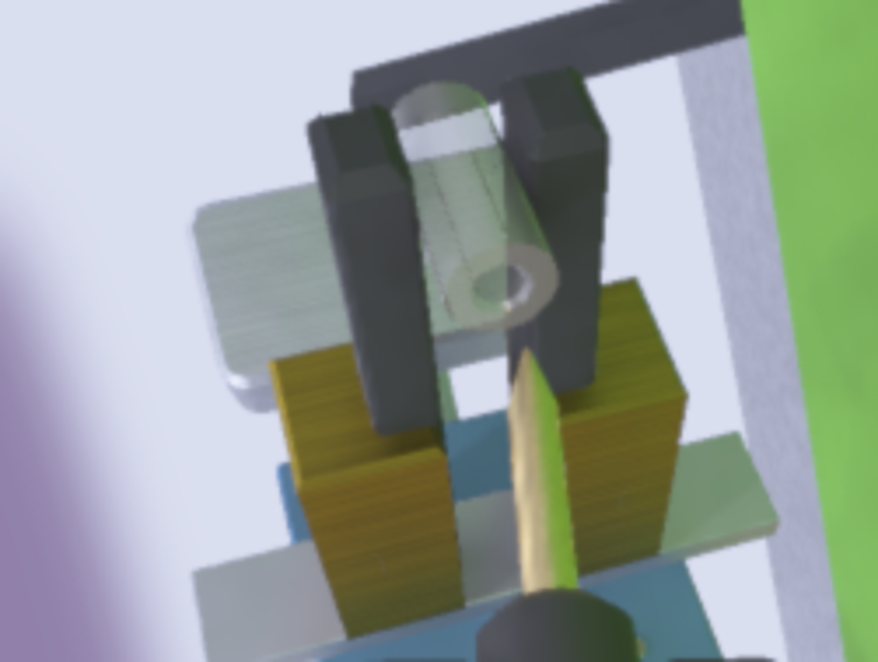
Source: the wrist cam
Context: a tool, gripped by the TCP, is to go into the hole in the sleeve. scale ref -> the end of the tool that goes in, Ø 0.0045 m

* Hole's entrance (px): [501, 288]
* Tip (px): [526, 351]
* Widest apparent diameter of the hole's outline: 50 px
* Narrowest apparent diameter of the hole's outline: 35 px
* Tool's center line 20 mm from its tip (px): [544, 531]
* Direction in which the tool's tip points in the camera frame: [-0.10, -0.80, 0.59]
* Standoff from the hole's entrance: 8.7 mm
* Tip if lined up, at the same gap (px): [526, 352]
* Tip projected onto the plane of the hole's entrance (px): [501, 287]

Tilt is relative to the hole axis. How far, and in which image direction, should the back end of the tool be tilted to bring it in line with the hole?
12° to the right
